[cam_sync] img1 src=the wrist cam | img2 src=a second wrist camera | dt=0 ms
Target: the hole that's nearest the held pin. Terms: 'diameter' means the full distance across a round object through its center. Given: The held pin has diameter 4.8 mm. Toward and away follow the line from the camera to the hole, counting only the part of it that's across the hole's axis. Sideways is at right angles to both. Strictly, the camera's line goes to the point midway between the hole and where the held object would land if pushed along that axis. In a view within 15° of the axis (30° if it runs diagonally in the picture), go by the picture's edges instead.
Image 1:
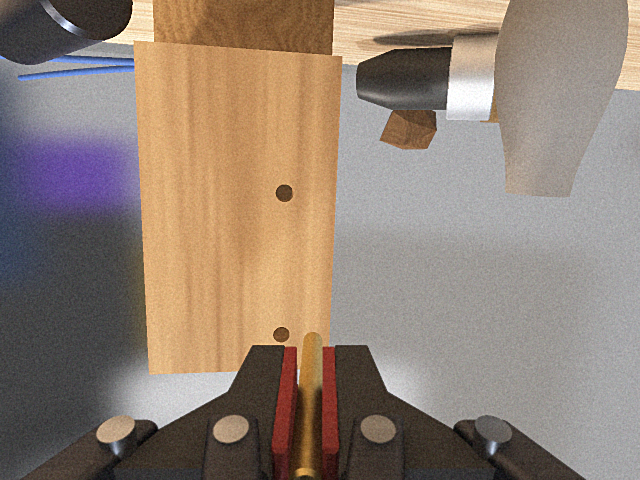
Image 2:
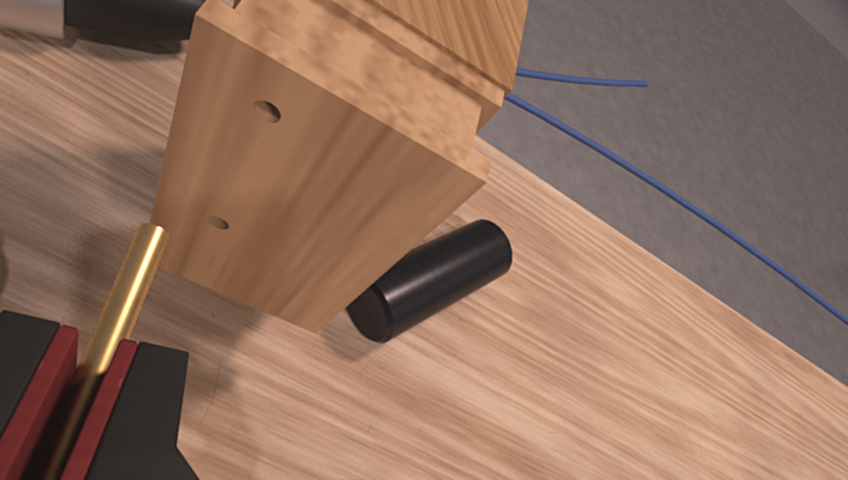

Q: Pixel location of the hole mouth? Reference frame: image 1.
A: (281,334)

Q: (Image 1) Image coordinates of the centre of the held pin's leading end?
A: (312,340)

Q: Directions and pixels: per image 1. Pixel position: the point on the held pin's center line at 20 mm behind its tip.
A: (310,379)

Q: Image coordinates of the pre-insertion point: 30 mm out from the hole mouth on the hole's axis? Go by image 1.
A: (286,388)

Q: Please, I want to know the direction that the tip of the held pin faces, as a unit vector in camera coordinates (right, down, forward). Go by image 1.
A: [0.00, -0.16, 0.99]

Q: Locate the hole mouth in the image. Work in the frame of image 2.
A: (266,111)

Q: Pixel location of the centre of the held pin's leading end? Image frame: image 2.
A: (155,228)

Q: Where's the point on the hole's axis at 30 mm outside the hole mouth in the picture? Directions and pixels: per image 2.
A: (190,245)

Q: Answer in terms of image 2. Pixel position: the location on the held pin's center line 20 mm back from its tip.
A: (106,347)

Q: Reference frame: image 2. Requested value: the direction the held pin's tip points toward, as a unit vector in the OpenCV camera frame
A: [0.11, -0.86, 0.50]

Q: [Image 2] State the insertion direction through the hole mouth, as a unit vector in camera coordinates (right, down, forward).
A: [0.21, -0.79, 0.58]

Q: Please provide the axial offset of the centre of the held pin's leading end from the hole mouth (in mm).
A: 24.9

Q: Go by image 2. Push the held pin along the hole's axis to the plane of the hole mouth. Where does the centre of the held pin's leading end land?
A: (220,126)

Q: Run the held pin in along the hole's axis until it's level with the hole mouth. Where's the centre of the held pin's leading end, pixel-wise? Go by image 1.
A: (303,304)

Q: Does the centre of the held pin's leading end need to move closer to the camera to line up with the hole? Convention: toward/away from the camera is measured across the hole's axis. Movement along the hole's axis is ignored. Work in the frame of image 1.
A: no

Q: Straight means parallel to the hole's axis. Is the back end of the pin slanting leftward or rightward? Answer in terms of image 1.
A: It slants leftward.

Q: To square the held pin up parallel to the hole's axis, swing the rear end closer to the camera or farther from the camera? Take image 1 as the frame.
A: farther

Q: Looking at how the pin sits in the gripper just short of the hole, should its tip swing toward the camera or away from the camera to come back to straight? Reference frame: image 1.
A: Its tip should swing 4° toward the camera.
